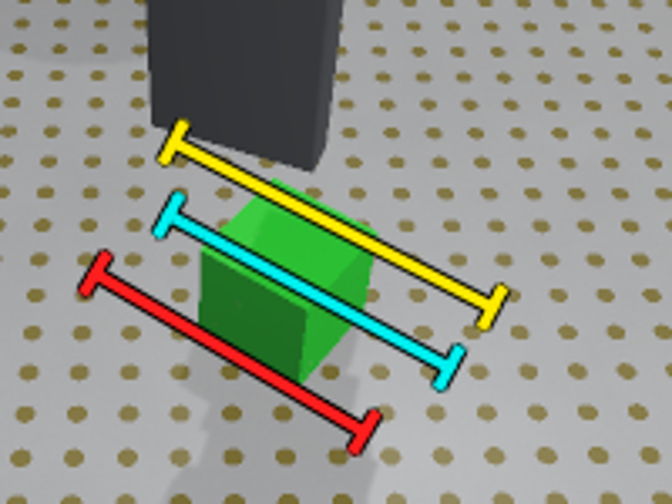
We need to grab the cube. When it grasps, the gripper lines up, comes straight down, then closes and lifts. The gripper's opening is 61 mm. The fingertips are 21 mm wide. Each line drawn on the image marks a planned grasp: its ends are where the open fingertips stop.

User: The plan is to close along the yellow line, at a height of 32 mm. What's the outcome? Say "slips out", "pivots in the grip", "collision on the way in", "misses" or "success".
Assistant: misses
